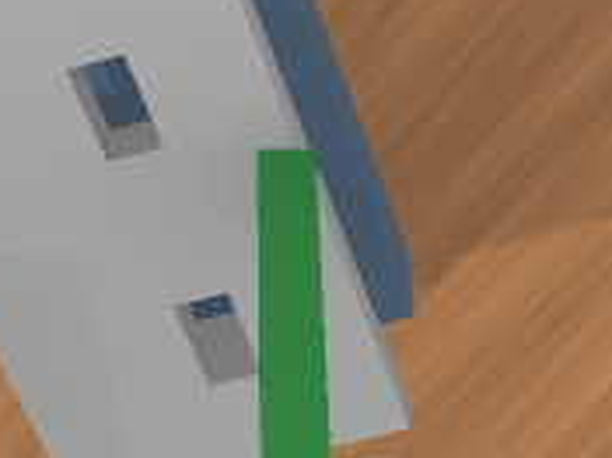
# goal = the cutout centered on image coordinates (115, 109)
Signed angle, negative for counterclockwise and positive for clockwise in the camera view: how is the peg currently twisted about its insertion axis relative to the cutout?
17°

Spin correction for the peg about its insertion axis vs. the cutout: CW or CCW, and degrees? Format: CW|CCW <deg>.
CCW 17

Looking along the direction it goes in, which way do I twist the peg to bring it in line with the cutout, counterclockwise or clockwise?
Twist it 17° counterclockwise.

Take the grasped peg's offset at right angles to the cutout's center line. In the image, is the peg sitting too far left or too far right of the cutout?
Right

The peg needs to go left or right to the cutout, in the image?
Left

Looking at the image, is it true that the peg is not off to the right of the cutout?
No

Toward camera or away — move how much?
7.5 mm toward the camera.
